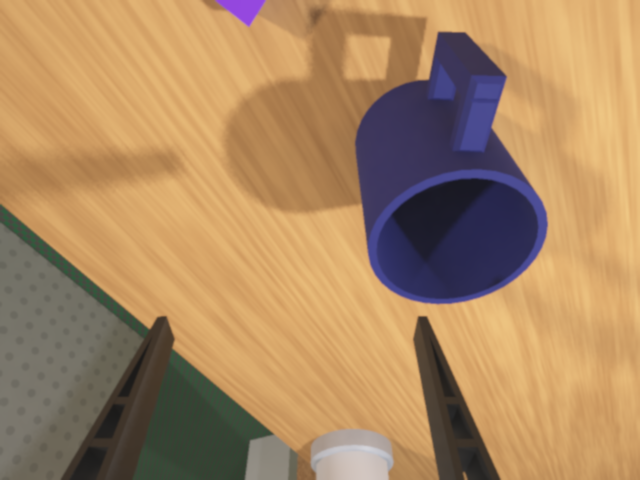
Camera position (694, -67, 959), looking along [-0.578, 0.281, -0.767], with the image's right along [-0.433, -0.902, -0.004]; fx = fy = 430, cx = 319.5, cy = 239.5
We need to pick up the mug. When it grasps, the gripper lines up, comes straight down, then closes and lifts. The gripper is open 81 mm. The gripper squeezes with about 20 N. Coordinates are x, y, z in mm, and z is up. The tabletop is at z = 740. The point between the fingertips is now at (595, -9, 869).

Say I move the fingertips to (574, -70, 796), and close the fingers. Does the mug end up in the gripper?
Yes.

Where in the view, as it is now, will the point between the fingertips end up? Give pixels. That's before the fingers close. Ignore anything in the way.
(442, 189)

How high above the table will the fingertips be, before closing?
56 mm

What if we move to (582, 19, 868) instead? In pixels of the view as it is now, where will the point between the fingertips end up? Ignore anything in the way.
(241, 366)

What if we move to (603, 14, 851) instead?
(230, 293)

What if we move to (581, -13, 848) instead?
(322, 302)

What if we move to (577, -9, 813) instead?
(316, 252)
